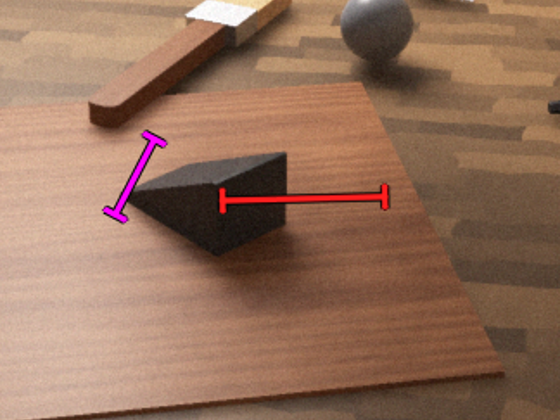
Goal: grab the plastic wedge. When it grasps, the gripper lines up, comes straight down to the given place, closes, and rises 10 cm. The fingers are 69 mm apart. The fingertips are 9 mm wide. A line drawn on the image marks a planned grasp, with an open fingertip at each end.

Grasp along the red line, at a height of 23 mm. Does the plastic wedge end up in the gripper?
No
